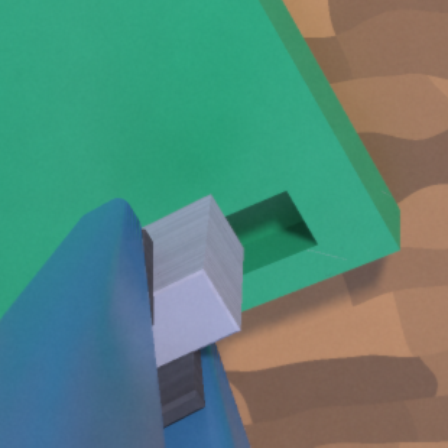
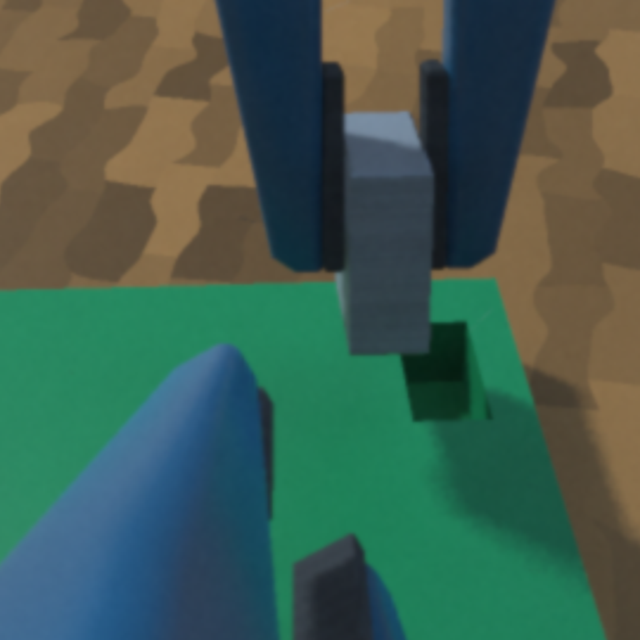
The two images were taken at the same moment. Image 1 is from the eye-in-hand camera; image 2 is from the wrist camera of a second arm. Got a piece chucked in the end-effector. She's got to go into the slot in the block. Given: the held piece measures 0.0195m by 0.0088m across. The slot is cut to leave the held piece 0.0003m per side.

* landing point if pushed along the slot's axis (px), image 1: (179,209)
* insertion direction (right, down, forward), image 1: [0.20, -0.34, 0.92]

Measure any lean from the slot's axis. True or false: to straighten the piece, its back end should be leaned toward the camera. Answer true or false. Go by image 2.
true

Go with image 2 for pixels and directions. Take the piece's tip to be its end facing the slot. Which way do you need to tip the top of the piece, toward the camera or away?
toward
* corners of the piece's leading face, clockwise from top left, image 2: (335,281), (407,279), (429,355), (349,357)

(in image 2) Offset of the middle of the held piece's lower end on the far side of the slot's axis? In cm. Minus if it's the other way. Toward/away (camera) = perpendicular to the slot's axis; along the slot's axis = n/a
-0.7

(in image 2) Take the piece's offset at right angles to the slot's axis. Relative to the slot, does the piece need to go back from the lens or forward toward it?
Back from the lens, 7 mm.
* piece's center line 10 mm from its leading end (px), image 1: (157,286)
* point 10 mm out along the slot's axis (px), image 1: (230,280)
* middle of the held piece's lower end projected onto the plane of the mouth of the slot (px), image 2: (376,397)
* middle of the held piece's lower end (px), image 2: (379,316)
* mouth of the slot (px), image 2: (441,369)
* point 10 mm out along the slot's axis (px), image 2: (445,301)

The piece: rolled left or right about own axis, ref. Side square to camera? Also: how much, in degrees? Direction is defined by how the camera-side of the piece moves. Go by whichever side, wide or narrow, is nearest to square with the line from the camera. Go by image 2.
right, 6 degrees
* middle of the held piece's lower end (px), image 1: (163,250)
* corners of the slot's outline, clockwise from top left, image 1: (165,241), (286,190), (318,244), (197,293)
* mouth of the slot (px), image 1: (240,243)
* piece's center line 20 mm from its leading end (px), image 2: (382,155)

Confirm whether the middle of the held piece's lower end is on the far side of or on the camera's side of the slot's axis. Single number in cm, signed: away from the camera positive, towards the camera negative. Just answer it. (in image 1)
-0.2

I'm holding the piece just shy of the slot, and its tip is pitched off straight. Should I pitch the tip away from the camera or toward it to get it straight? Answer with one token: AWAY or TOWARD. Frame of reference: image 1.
TOWARD
